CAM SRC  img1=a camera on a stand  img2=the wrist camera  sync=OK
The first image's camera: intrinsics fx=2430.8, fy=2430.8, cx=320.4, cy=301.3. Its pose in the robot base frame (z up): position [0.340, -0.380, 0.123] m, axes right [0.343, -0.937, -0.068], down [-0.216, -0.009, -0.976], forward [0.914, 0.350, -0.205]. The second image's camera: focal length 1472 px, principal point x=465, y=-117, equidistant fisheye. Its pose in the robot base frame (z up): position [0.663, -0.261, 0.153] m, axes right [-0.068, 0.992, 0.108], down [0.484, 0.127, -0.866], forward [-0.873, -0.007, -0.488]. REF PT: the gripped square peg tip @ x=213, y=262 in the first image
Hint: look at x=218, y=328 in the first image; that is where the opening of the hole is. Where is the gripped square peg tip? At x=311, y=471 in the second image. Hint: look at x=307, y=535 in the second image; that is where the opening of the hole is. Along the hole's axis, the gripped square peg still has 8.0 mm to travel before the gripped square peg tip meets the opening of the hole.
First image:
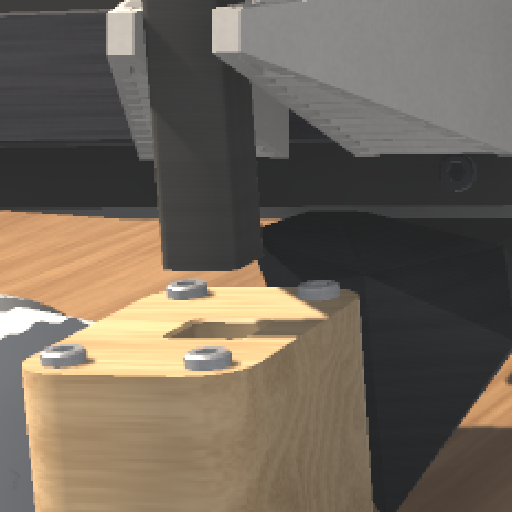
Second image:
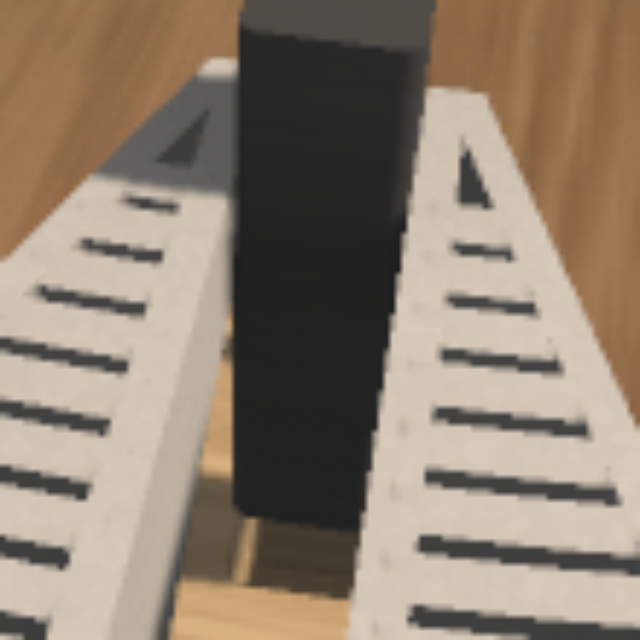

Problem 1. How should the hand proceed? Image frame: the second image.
It's lined up and straight, so push it straight in.
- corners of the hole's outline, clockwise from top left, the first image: x=163, y=337, x=196, y=318, x=272, y=319, x=241, y=338
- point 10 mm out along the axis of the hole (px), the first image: x=212, y=245
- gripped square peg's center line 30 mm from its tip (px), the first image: x=194, y=8
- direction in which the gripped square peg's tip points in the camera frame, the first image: [0.06, 0.98, 0.21]
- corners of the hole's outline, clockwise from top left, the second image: x=252, y=473, x=382, y=492, x=368, y=599, x=228, y=579
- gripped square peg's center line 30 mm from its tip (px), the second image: x=331, y=146
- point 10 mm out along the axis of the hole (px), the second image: x=312, y=453
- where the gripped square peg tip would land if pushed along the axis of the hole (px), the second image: x=308, y=535
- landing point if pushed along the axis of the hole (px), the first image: x=218, y=328
